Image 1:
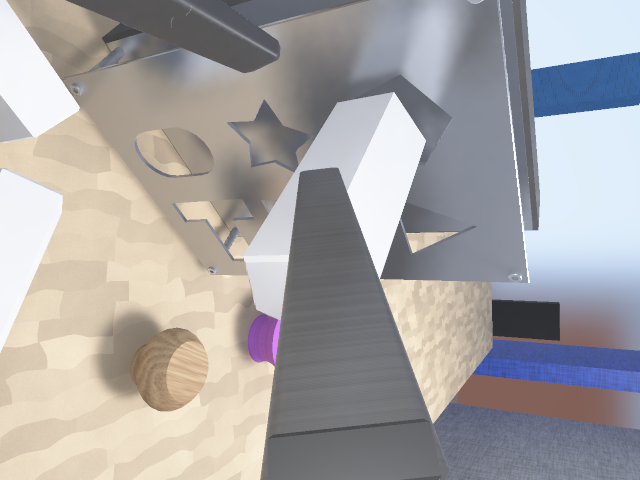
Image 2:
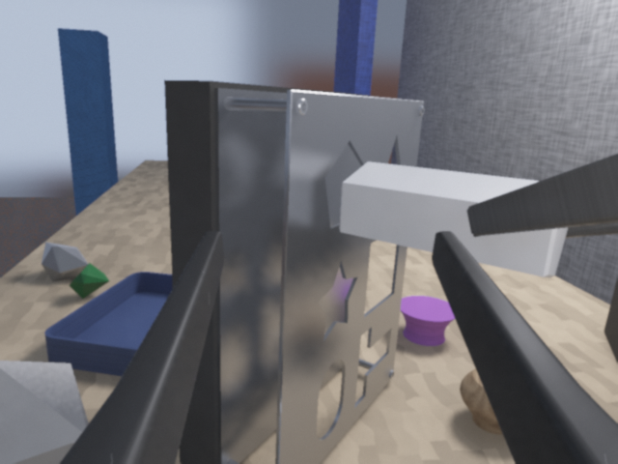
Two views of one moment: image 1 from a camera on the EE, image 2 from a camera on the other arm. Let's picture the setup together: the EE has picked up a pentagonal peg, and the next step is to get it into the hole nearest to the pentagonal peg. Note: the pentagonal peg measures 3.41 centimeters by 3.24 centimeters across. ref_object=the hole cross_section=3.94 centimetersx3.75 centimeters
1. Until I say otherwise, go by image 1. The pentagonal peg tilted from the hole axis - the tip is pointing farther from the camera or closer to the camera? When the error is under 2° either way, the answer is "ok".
farther
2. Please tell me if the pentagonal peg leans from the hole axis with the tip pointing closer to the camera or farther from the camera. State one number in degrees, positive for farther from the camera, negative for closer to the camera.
3
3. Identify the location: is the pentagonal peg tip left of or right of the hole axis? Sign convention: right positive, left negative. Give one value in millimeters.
-5.7
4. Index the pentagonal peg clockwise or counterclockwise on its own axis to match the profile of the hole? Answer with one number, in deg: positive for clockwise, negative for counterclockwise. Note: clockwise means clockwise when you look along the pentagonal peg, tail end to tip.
-17
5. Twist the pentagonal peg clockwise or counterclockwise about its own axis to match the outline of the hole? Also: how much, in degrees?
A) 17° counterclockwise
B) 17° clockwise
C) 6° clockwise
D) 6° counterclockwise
A
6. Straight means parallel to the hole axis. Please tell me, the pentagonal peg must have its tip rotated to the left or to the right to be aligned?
To the left.
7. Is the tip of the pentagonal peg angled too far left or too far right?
Too far right
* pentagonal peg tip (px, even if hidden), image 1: (377, 132)
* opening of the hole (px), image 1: (396, 125)
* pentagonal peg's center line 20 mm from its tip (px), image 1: (362, 163)
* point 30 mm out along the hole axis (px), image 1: (377, 177)
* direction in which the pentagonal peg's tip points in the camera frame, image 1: [0.33, -0.68, 0.66]
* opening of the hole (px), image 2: (346, 187)
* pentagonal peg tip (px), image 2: (356, 201)
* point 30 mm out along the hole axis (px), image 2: (410, 196)
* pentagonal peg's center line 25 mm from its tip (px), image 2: (410, 210)
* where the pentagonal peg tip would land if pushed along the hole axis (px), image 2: (342, 199)
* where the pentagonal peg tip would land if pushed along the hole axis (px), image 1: (381, 120)
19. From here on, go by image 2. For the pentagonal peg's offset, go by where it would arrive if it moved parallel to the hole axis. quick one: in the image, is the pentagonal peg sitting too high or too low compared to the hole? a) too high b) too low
b
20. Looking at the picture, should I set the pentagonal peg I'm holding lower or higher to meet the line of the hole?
higher
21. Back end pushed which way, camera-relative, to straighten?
Away from the camera.
